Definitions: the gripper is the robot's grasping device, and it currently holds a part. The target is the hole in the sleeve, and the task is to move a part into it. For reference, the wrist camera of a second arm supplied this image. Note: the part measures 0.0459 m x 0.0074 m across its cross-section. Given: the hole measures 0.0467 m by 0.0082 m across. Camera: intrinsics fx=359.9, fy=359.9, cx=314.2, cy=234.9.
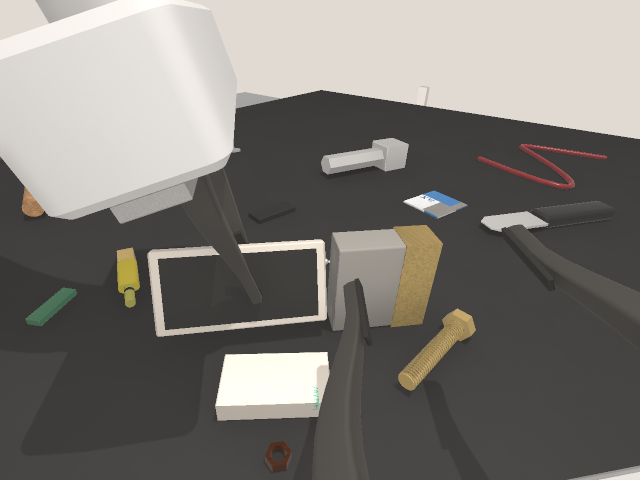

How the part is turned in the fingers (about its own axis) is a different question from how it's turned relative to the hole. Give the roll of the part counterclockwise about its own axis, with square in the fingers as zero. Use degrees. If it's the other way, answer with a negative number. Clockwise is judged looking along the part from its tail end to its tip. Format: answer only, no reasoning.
22

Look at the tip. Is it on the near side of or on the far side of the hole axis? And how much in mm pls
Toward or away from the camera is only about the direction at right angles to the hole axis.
Unclear from this view: somewhere between 11.0 mm to the near side and 1.0 mm to the far side. A closer look or another angle would help.

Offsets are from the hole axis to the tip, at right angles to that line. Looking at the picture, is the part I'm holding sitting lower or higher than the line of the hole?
higher

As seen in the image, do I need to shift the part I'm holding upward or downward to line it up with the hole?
downward

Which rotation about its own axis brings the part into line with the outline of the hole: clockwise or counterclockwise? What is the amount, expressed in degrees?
22 degrees clockwise

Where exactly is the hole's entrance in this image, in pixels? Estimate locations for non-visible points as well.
[332, 283]

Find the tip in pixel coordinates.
[325, 279]

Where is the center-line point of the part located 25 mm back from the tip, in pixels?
[281, 283]

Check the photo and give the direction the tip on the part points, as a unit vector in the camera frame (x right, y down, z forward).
[0.98, -0.06, 0.16]

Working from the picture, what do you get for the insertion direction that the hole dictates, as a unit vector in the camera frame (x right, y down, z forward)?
[0.98, -0.06, 0.16]

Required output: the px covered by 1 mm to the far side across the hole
0.4

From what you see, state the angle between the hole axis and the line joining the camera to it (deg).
78

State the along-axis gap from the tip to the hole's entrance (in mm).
4.6

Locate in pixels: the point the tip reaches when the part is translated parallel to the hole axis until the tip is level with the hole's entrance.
[333, 279]

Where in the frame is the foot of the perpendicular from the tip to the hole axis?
[324, 284]
